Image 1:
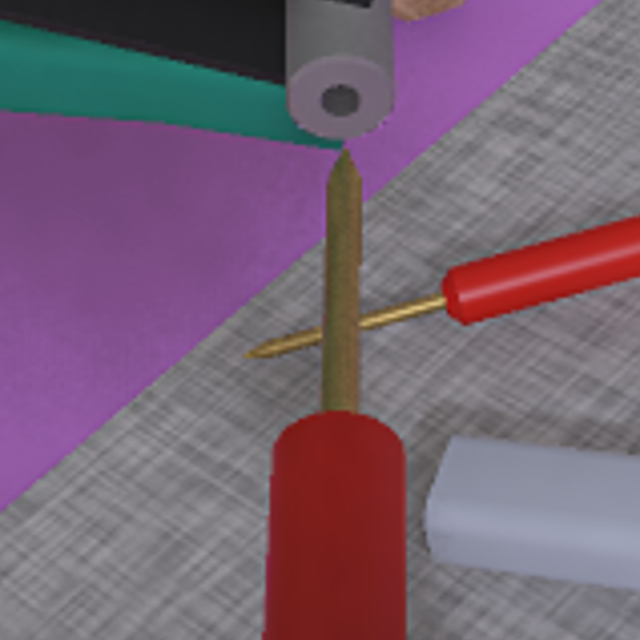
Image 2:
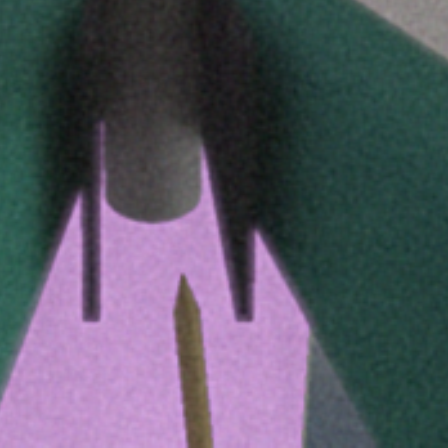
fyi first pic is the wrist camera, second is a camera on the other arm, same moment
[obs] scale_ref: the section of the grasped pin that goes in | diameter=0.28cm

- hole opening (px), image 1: x=340, y=101
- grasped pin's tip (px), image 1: x=345, y=149
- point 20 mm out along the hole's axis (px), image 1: x=344, y=274
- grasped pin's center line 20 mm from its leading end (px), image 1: x=341, y=319
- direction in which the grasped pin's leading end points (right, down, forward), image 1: [0.04, -0.74, 0.68]
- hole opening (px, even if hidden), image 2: x=152, y=196
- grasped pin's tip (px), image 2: x=182, y=275
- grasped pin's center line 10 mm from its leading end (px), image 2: x=191, y=361
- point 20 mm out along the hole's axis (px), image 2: x=155, y=367
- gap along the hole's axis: 8.9 mm
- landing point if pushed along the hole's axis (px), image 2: x=182, y=197
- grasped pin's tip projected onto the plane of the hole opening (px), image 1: x=343, y=75
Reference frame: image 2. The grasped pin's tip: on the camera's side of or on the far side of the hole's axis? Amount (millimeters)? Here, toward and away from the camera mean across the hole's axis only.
0.1 mm to the camera's side
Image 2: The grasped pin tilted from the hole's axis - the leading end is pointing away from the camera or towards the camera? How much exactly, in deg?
2 degrees away
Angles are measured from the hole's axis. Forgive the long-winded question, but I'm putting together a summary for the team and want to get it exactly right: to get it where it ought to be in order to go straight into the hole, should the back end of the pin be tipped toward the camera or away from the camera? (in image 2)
Away
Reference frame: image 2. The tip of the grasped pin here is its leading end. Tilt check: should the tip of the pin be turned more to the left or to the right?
right
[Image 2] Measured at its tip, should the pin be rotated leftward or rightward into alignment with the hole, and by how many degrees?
Rightward, 5°
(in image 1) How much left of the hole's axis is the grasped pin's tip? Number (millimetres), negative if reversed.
-0.3
